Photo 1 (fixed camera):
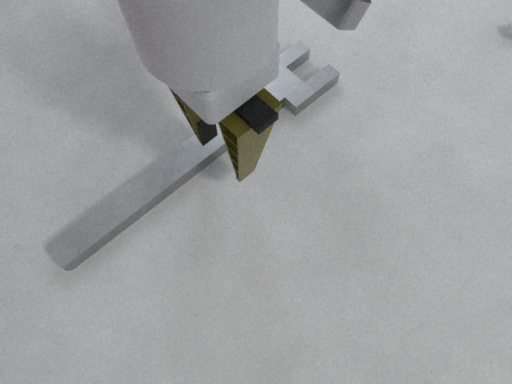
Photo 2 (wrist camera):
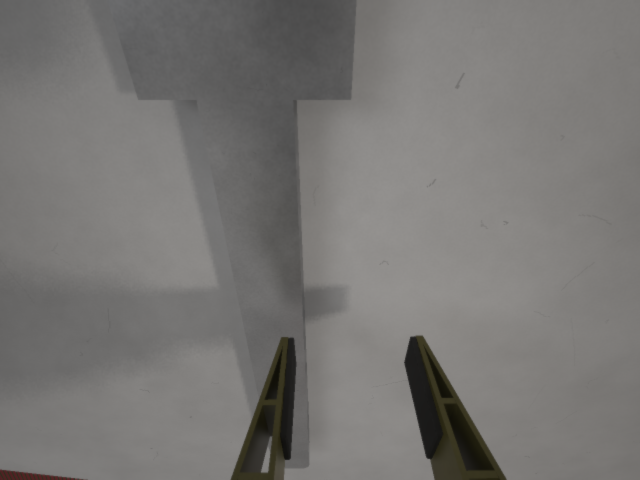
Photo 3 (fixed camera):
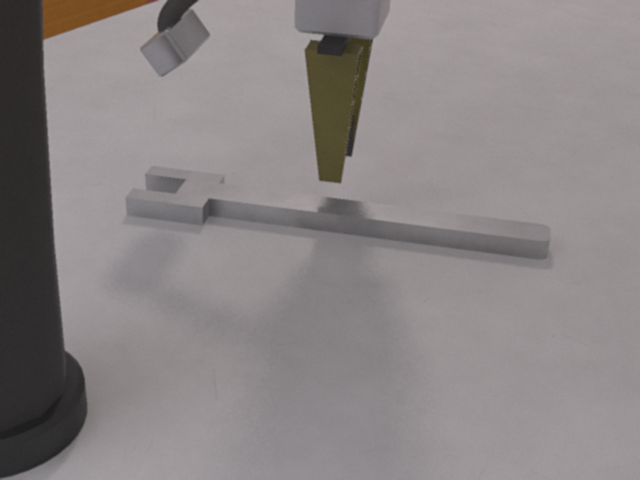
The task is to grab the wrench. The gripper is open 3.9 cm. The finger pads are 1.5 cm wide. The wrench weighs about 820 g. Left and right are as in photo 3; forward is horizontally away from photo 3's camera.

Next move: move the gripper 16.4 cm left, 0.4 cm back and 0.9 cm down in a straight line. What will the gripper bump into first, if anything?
Nothing
